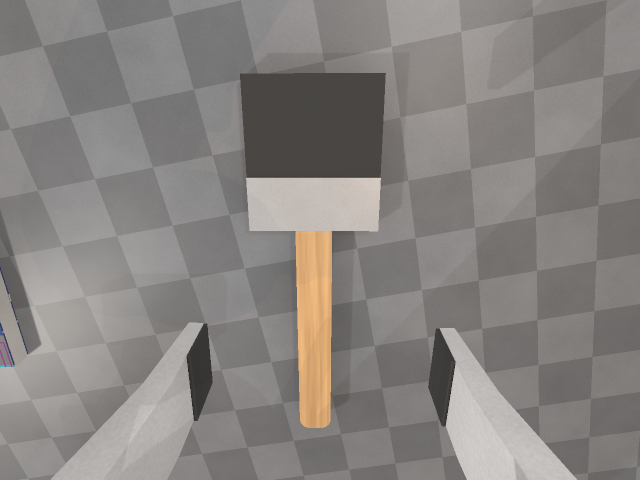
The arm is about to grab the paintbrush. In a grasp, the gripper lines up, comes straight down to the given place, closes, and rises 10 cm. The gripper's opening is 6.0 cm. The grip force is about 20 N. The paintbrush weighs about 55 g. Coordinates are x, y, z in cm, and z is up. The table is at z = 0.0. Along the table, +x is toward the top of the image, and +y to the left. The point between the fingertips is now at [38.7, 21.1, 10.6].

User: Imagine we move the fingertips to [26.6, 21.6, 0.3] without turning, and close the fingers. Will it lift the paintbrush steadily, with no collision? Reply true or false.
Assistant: true

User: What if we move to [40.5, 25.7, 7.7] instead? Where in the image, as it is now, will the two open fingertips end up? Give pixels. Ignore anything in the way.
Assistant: [90, 251] and [273, 255]

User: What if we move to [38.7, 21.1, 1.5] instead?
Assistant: [261, 239] and [384, 241]
